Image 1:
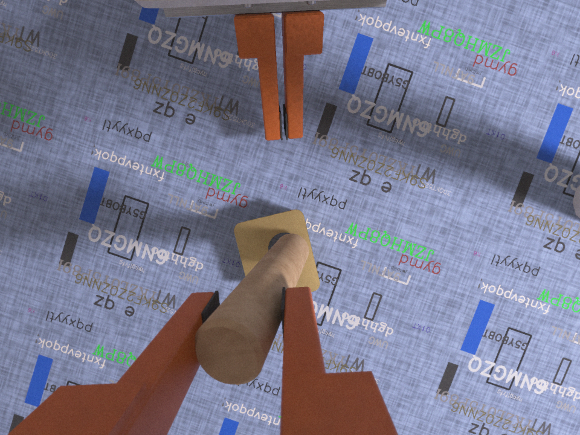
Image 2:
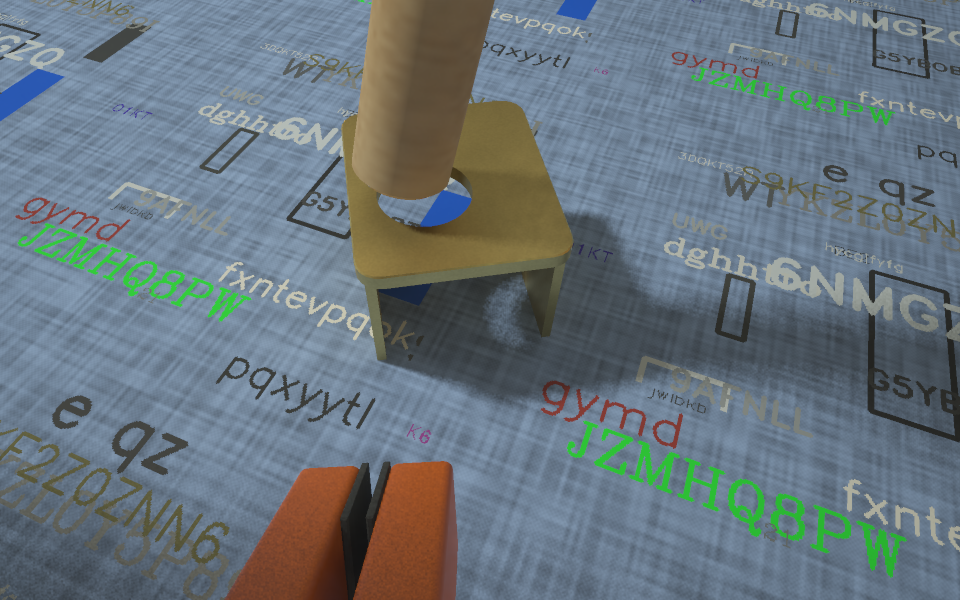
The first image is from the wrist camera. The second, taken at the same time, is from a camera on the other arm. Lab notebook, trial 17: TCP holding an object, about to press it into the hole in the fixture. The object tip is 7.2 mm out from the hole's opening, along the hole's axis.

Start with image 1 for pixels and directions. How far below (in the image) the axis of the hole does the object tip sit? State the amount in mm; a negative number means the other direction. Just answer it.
-1
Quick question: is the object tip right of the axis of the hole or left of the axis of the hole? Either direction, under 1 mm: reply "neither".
right
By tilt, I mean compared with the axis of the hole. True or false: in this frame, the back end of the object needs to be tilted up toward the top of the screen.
True
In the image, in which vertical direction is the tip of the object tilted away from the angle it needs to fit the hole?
Up
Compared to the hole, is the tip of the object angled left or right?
Right.
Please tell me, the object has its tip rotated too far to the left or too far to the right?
Too far to the right.
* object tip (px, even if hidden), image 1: (292,249)
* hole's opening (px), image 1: (284,249)
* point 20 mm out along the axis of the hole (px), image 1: (284,253)
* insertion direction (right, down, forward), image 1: [0.01, -0.05, 1.00]
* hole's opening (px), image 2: (424,192)
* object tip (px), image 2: (400,174)
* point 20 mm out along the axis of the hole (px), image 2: (422,137)
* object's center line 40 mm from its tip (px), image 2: (426,37)
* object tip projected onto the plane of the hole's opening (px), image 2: (401,193)
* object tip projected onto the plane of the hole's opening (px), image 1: (292,247)
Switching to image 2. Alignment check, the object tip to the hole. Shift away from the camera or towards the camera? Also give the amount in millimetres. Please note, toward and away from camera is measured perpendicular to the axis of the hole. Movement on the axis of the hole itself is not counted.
0 mm
